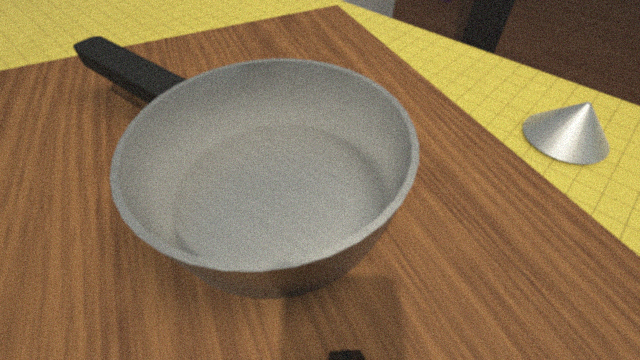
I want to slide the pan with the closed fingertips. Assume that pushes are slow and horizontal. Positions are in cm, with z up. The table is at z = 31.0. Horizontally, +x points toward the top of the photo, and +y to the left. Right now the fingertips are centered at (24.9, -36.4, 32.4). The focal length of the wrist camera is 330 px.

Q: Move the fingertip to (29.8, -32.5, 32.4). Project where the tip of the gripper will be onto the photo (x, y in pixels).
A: (262, 246)

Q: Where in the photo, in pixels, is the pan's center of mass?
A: (266, 169)

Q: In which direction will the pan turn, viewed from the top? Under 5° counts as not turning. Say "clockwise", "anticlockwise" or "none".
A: clockwise

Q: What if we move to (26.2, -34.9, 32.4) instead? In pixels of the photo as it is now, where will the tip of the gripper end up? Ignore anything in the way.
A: (308, 321)

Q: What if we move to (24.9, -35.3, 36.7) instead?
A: (315, 318)
